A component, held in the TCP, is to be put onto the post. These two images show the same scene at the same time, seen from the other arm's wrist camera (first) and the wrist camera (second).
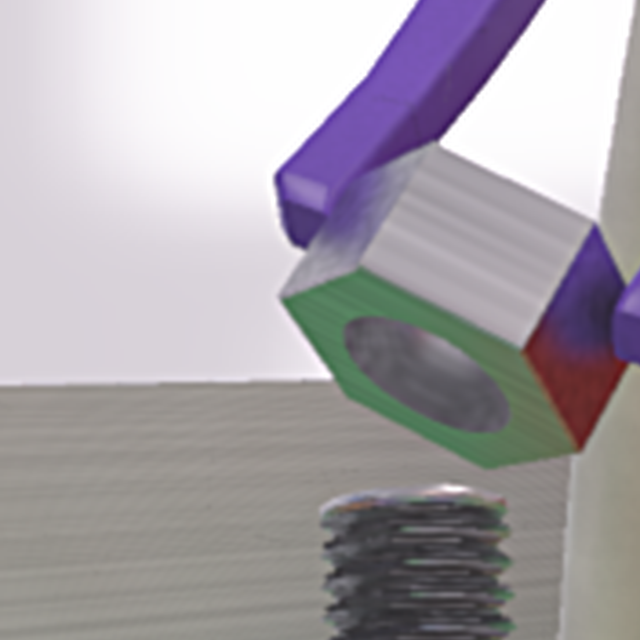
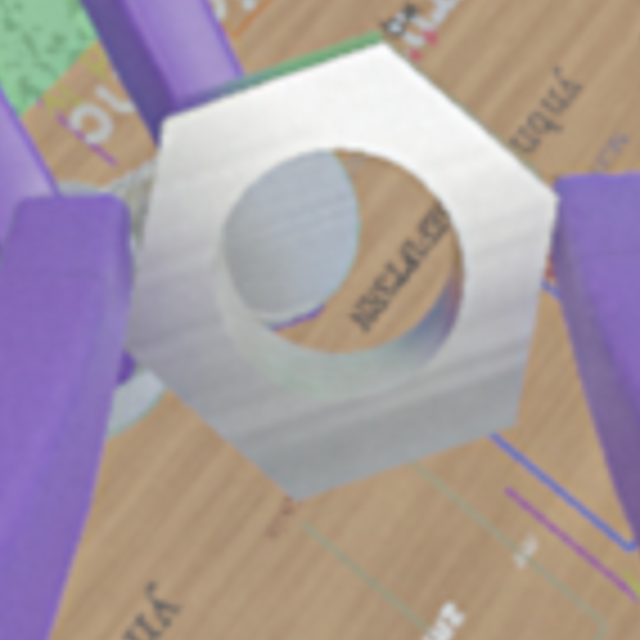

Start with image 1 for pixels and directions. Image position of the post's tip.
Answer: (414, 504)

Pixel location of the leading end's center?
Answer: (425, 376)

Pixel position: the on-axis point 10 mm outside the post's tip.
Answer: (409, 385)

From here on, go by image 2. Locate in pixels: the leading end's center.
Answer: (338, 236)

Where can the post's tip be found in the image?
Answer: (270, 214)

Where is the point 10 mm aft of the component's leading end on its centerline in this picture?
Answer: (339, 262)

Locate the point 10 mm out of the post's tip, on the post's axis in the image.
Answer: (327, 187)

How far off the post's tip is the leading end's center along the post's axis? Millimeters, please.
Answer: 12 mm

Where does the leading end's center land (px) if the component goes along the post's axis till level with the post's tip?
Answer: (270, 265)

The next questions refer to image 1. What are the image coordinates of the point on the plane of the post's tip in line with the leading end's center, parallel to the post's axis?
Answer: (431, 511)

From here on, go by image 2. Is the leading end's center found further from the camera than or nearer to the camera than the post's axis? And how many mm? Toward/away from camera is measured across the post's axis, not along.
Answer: 2 mm nearer

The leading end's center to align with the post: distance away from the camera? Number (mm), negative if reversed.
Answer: 2

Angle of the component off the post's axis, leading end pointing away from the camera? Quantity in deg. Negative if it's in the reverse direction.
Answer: 32

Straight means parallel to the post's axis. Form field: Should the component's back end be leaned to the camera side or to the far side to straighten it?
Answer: The back end should be leaned 32° to the far side.

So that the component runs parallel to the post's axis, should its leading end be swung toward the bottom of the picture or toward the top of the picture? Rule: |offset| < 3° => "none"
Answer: down

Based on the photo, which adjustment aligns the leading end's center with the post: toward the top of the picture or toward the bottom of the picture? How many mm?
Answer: 3 mm up

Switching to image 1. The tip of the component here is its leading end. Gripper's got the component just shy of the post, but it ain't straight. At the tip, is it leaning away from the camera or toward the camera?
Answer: Toward

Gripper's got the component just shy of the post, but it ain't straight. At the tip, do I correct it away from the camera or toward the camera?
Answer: Away
